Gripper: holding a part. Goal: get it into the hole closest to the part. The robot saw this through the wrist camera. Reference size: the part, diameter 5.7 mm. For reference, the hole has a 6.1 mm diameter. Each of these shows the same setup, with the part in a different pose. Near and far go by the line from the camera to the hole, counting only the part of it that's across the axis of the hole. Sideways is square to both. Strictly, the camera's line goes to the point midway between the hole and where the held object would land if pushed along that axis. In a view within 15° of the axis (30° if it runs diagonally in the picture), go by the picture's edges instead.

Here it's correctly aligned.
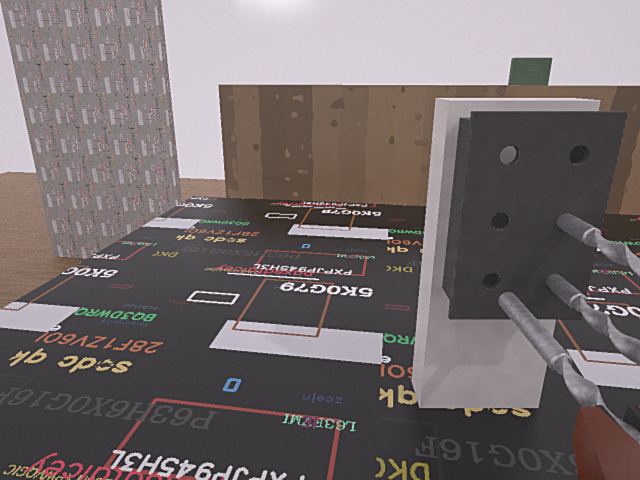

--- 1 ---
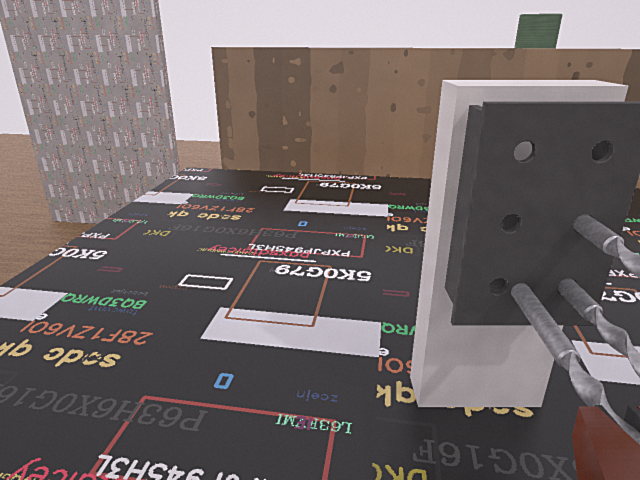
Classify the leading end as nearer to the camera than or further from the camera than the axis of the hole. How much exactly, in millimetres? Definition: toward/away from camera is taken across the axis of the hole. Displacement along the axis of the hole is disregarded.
Further, 4.1 mm
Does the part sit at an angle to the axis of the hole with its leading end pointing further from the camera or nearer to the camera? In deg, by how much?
Further, 3°
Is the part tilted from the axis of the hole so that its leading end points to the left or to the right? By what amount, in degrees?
Right, 2°
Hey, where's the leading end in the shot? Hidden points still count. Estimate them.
[519, 290]
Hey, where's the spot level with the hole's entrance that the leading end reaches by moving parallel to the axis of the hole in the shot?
[517, 287]
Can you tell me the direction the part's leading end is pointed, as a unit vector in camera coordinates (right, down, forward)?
[0.06, -0.39, 0.92]

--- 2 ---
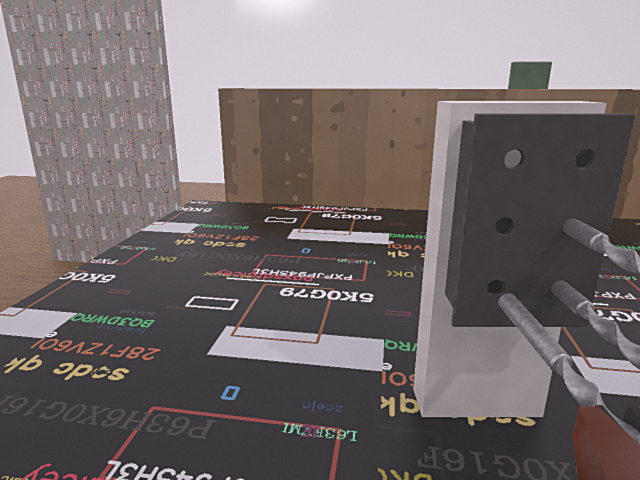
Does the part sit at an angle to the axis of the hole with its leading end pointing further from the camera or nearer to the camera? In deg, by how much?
0°
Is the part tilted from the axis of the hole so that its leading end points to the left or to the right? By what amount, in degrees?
0°
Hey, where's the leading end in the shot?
[506, 300]
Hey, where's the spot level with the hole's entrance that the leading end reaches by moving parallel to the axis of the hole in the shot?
[495, 288]
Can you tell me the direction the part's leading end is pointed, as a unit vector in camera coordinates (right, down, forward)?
[0.00, -0.33, 0.94]

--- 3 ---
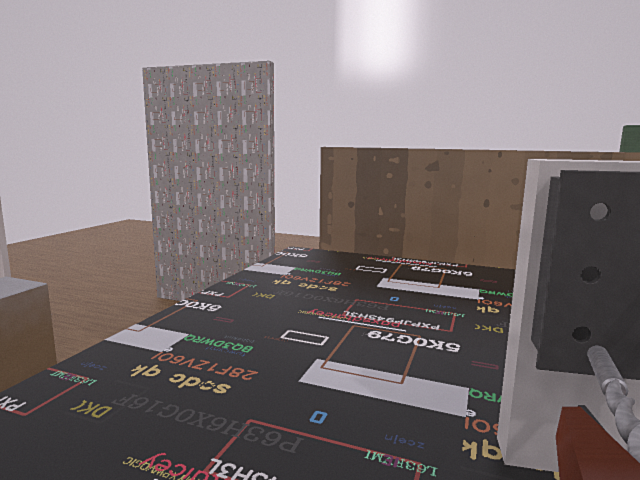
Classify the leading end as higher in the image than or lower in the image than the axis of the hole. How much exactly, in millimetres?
Higher, 1.1 mm
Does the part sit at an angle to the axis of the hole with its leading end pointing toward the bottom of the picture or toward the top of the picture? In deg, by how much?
Down, 9°
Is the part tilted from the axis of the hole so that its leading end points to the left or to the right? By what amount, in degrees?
Right, 14°
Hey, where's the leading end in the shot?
[597, 354]
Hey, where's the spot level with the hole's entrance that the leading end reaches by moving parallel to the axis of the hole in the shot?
[577, 331]
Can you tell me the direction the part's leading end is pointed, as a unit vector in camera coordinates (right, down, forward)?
[0.43, -0.03, 0.90]

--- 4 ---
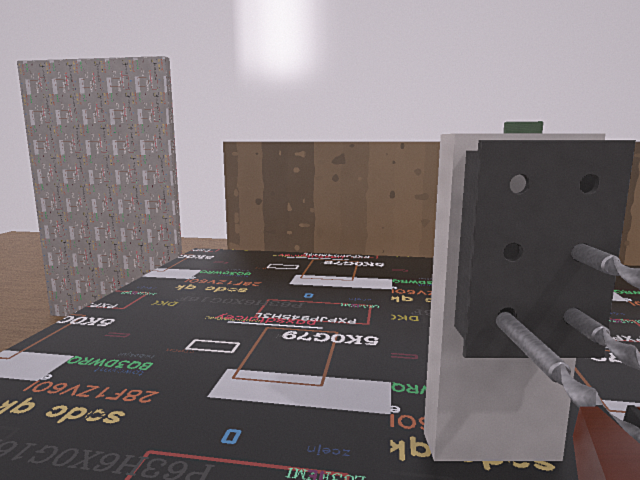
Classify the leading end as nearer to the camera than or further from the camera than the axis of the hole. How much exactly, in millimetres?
Nearer, 2.0 mm
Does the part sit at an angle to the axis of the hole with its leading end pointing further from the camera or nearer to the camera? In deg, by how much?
0°
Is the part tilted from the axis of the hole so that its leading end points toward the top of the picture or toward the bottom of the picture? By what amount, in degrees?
0°
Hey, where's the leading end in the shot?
[503, 319]
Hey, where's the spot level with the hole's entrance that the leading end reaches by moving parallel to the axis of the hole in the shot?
[499, 315]
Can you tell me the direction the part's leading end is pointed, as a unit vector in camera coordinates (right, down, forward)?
[0.00, -0.21, 0.98]

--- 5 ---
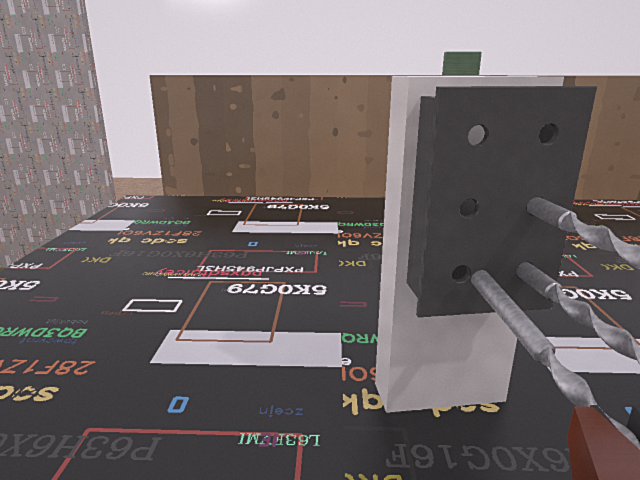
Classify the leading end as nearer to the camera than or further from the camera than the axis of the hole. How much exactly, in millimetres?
Further, 1.9 mm
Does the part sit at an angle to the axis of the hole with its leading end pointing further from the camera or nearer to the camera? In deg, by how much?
Nearer, 7°
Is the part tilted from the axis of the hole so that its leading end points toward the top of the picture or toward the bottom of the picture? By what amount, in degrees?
Up, 5°
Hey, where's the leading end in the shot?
[478, 276]
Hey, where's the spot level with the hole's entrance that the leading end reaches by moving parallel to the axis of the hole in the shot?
[472, 270]
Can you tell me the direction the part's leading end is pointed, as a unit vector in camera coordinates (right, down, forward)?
[-0.16, -0.48, 0.86]

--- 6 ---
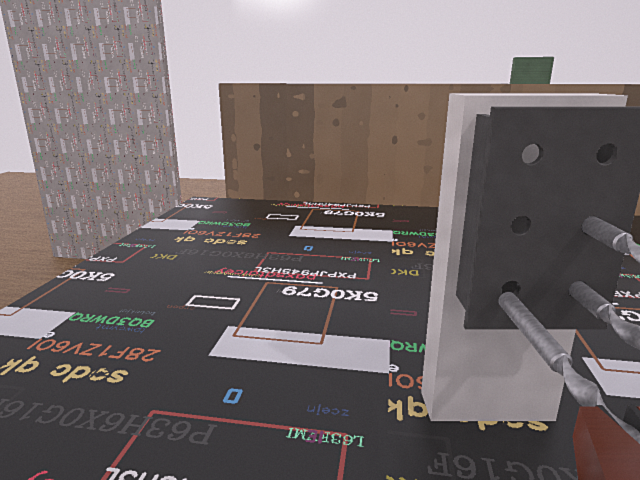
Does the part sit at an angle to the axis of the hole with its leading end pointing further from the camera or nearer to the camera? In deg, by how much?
0°
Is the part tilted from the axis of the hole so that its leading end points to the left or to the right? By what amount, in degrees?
0°
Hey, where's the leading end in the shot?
[506, 299]
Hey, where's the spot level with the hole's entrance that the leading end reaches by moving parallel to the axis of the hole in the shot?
[503, 295]
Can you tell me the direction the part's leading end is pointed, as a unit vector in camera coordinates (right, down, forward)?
[0.00, -0.34, 0.94]
